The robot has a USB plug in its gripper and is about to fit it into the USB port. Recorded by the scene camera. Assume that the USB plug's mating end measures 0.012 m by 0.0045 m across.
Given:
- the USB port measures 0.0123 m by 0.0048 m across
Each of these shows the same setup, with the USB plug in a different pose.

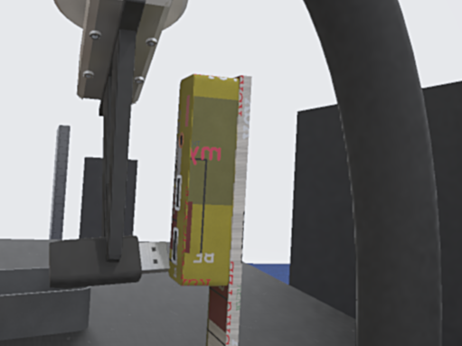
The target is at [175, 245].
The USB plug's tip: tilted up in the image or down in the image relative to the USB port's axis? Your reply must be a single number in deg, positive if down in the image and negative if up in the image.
-4
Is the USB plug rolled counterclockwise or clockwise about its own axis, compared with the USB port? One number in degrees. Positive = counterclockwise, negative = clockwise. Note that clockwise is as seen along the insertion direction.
31
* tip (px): [167, 256]
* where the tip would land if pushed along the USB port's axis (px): [174, 256]
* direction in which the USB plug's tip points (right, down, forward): [0.95, 0.00, 0.30]

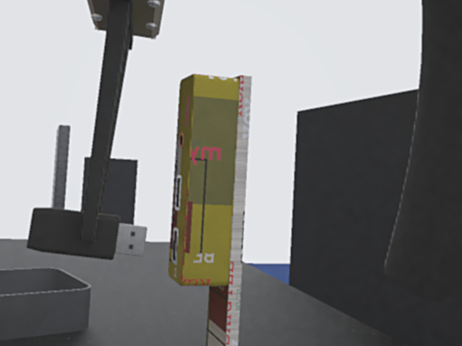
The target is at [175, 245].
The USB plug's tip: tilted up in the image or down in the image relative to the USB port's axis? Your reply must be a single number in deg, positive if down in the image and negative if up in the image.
6
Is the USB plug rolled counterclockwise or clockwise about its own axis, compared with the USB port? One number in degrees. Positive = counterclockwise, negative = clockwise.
1
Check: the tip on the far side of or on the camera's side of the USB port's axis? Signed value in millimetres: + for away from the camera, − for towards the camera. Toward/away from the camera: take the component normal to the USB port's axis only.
5.3
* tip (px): [145, 241]
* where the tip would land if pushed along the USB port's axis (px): [171, 241]
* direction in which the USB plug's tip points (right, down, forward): [0.98, 0.14, 0.11]

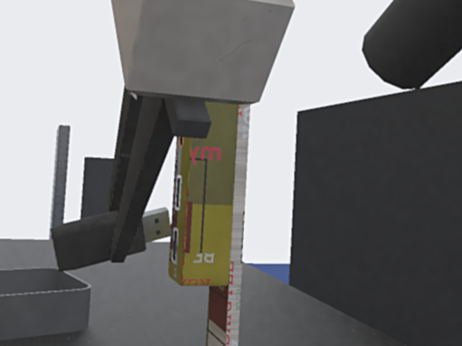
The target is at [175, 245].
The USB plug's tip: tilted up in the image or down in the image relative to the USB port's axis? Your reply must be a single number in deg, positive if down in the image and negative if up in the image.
-15
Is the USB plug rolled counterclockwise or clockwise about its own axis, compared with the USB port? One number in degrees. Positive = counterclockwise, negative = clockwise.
-15
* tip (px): [168, 221]
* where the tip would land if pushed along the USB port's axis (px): [176, 221]
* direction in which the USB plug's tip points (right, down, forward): [0.93, -0.19, 0.32]
